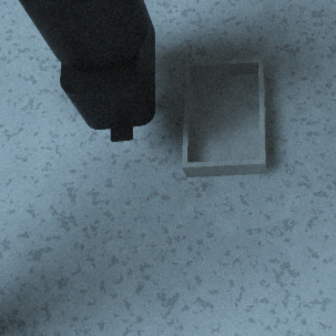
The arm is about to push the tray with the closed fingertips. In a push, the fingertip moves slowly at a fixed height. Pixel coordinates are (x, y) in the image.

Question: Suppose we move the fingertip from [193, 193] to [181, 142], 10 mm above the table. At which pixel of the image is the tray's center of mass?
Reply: [225, 118]

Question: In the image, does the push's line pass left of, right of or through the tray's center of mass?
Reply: Left of it

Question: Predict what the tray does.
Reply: It slides, and turns clockwise by about 25° (seen from above).
